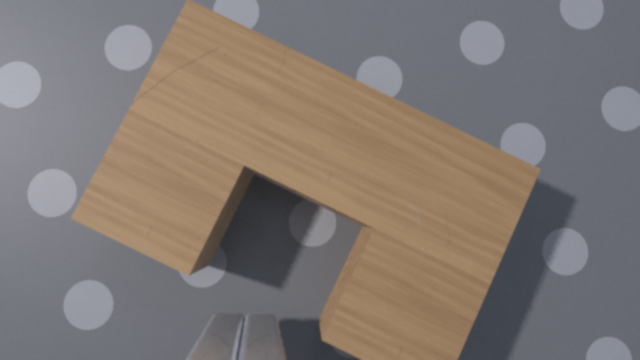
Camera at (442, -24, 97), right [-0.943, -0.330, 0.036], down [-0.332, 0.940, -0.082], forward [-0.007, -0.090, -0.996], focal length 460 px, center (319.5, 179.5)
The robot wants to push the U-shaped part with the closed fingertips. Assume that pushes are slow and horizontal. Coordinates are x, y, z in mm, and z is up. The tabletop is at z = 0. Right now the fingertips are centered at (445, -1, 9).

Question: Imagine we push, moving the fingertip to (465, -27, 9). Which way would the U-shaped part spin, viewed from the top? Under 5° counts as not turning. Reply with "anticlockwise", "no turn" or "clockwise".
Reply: clockwise

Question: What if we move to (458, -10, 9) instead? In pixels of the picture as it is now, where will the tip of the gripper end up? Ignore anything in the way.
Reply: (197, 260)
